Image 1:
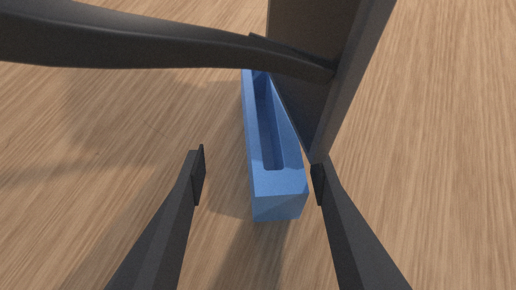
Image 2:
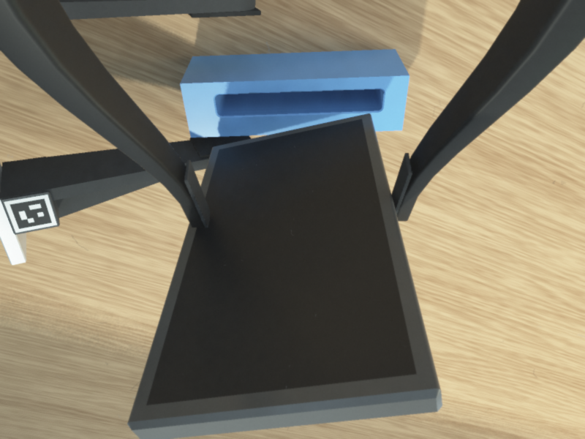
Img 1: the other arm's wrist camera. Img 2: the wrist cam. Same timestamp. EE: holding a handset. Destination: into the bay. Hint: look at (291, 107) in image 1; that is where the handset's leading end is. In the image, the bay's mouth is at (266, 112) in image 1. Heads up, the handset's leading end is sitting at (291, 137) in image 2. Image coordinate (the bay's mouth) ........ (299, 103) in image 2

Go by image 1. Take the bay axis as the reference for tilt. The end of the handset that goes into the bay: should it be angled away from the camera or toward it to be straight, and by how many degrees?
Toward the camera, 2°
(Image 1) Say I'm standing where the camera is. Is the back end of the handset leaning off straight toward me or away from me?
Toward
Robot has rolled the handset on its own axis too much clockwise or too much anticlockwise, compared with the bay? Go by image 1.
anticlockwise
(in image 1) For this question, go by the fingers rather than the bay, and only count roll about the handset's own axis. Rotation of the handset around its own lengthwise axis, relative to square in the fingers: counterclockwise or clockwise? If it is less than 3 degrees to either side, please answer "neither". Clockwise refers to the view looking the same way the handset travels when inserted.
Counterclockwise
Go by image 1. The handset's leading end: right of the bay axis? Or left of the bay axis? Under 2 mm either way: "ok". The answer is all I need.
Right
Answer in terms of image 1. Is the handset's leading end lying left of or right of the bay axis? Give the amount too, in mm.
Right, 13 mm
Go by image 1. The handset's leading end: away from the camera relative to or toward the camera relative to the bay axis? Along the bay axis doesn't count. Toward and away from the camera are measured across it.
Toward
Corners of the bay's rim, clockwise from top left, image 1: (251, 66), (267, 65), (284, 169), (264, 170)
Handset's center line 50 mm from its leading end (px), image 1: (307, 27)
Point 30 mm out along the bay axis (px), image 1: (270, 71)
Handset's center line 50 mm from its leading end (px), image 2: (288, 207)
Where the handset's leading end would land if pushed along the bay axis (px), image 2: (291, 129)
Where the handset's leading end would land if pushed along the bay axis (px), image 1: (289, 116)
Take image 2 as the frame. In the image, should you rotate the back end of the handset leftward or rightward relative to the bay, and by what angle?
Rightward, 2°
